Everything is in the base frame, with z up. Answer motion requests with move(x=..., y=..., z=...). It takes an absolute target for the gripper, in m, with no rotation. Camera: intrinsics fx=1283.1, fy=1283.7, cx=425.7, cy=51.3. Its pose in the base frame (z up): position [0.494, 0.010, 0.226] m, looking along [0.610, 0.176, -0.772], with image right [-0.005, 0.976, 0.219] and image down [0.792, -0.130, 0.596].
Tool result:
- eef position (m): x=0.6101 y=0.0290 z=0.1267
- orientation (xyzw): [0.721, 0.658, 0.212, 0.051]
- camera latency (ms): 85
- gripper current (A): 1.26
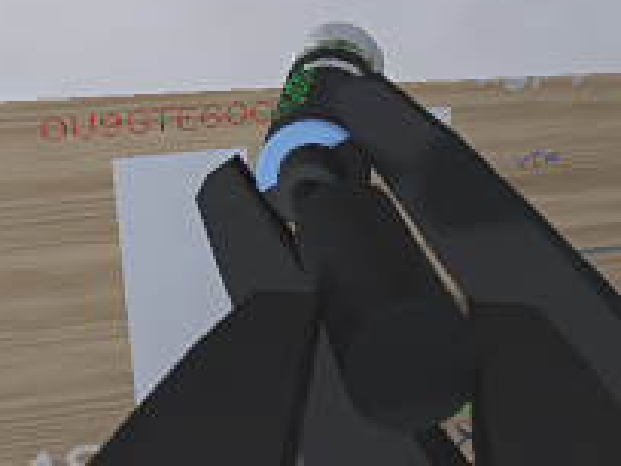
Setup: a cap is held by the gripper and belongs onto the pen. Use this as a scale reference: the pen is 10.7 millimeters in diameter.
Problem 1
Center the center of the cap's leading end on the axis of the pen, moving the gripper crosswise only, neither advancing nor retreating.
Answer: move(x=0.6082, y=0.0233, z=0.1246)
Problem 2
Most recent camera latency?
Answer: 85 ms
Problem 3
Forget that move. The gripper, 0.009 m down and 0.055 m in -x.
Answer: move(x=0.5551, y=0.0290, z=0.1177)
